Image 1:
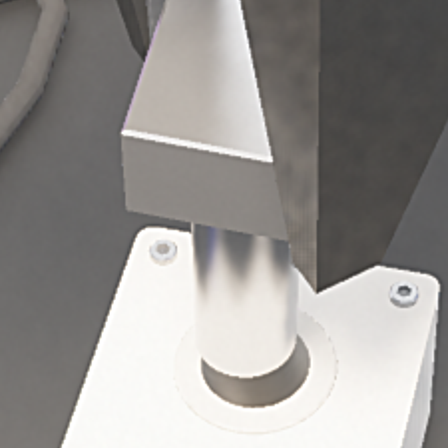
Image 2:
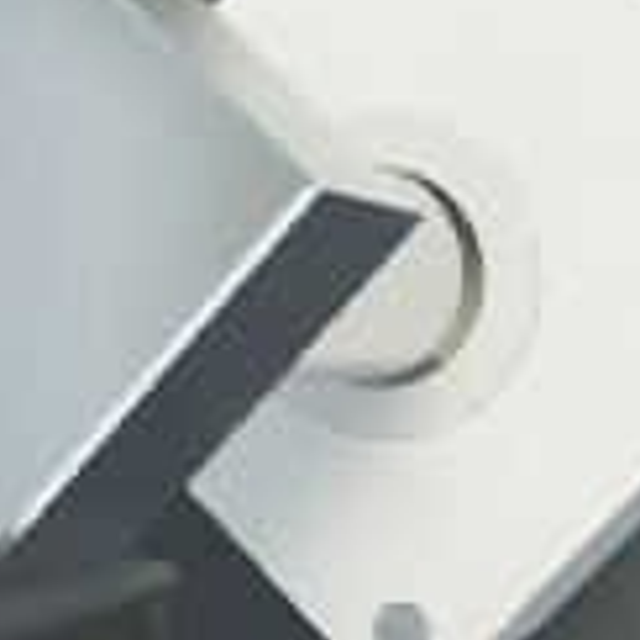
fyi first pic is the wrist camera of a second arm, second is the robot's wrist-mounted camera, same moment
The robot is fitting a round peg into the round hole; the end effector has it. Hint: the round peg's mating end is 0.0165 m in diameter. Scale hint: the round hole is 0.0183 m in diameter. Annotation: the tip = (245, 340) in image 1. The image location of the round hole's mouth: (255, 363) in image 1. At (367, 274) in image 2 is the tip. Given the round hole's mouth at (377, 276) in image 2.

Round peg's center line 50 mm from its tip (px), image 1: (247, 144)
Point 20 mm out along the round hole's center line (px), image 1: (252, 287)
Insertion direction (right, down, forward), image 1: [0.03, 0.57, 0.82]
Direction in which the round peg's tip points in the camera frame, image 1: [0.00, 0.51, 0.86]
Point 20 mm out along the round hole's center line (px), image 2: (290, 283)
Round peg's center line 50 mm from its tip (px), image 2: (85, 230)
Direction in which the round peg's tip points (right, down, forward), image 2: [0.41, 0.07, 0.91]
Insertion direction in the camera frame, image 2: [0.41, 0.00, 0.91]
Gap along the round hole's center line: 7.9 mm
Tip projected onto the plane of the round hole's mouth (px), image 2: (398, 272)
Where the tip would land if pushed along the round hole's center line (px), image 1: (246, 369)
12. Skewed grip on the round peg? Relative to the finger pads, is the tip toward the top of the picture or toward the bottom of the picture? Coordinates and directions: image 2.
Down
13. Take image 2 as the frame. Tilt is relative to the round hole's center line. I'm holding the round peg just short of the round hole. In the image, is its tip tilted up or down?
Down
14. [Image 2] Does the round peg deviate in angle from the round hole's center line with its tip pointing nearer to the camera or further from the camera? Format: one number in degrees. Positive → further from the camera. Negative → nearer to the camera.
0.4
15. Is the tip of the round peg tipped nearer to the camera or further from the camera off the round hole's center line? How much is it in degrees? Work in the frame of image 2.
Further, 0.4°
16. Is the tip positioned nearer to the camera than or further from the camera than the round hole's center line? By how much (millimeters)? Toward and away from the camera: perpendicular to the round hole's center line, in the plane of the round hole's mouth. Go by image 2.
Nearer, 1.9 mm
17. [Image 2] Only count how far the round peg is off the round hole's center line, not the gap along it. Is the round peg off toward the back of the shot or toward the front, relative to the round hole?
Toward the front
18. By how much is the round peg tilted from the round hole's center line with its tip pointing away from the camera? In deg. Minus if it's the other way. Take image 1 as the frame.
3.7
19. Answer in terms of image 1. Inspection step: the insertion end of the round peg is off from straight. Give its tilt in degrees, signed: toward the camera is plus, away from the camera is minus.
-3.7°
